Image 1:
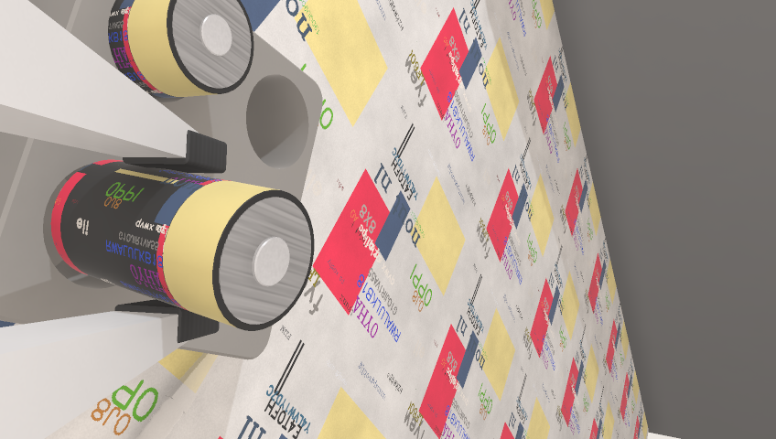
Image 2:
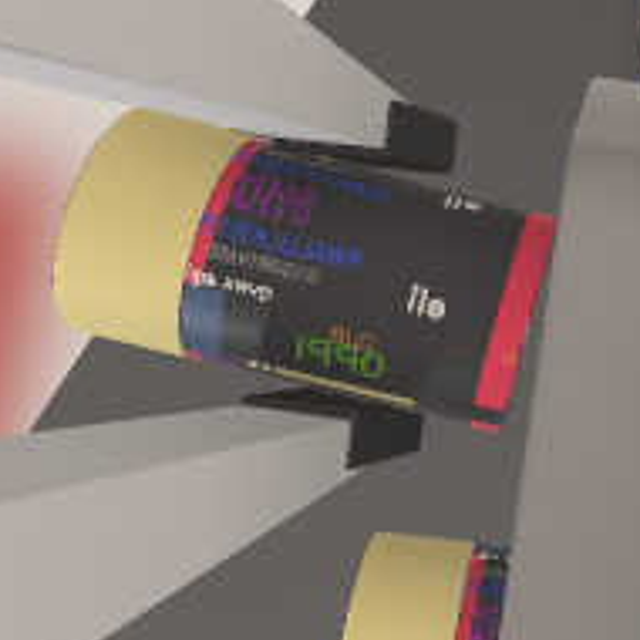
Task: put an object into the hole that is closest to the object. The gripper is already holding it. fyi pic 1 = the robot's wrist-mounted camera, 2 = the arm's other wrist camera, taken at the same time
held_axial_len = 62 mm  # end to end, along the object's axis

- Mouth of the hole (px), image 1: (104,225)
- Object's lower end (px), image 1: (108,218)
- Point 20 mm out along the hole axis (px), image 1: (152,229)
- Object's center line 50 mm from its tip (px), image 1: (235,251)
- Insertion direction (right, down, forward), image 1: [-0.86, -0.04, 0.51]
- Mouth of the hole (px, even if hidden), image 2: (550,312)
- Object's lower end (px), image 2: (532,325)
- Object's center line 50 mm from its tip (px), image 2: (192,237)
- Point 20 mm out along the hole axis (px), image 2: (415,294)
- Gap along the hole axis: 2.3 mm
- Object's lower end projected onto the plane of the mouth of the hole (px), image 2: (547,327)
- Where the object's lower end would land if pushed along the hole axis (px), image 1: (103,217)

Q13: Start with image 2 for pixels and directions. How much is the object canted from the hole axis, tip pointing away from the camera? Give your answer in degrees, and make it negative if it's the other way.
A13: 1

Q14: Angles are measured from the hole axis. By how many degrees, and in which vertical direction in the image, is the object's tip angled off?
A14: 7° down

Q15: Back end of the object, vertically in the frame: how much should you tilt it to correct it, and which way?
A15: 7°, down

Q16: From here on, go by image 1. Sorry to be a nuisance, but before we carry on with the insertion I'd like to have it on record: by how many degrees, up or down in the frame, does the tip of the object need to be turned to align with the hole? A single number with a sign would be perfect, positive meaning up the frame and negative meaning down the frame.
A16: -7°

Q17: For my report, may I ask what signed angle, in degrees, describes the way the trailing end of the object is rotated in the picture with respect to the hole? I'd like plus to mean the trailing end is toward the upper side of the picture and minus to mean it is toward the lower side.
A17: -7°

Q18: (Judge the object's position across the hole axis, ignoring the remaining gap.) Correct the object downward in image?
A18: Yes

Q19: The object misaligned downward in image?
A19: No
